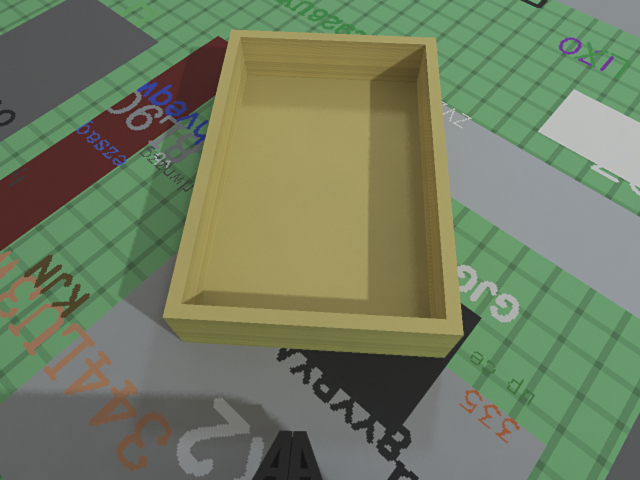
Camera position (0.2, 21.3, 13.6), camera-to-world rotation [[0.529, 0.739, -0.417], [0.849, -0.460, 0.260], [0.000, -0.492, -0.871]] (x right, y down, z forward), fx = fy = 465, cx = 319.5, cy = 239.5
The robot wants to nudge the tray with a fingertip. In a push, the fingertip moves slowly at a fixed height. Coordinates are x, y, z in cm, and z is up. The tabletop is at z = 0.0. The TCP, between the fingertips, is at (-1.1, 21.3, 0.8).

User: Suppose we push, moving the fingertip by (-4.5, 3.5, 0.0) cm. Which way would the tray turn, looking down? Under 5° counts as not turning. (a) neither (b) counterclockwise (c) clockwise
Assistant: a

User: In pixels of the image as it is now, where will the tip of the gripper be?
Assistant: (317, 251)

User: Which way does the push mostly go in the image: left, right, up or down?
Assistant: up

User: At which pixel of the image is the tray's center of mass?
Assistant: (323, 179)

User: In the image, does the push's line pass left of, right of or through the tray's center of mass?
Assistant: Through it
